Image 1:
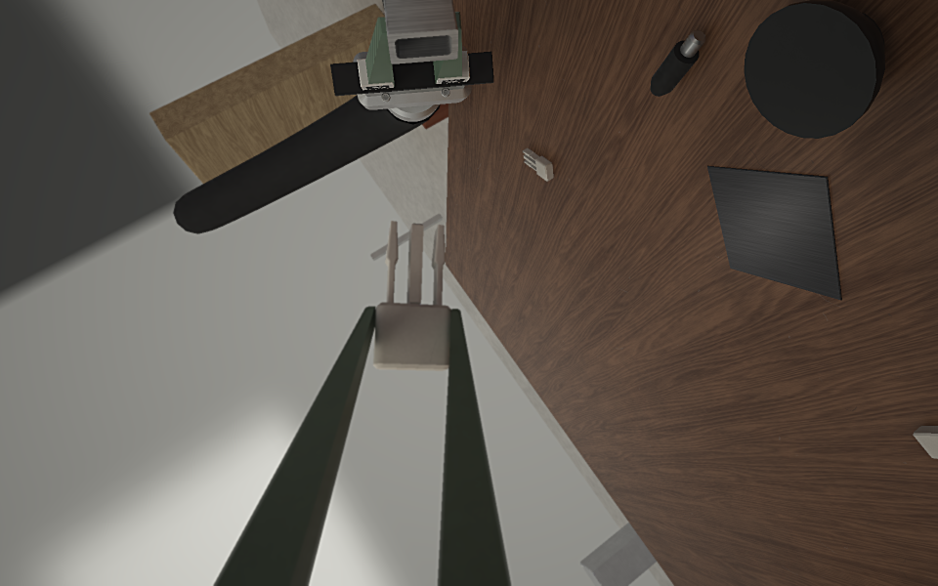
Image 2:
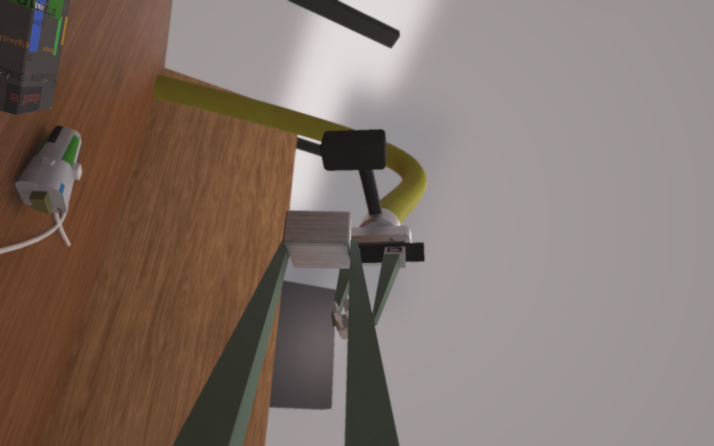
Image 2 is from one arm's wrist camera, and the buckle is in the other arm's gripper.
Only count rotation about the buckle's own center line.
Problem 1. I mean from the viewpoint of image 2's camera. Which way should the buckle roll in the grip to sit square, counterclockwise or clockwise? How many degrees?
11° clockwise
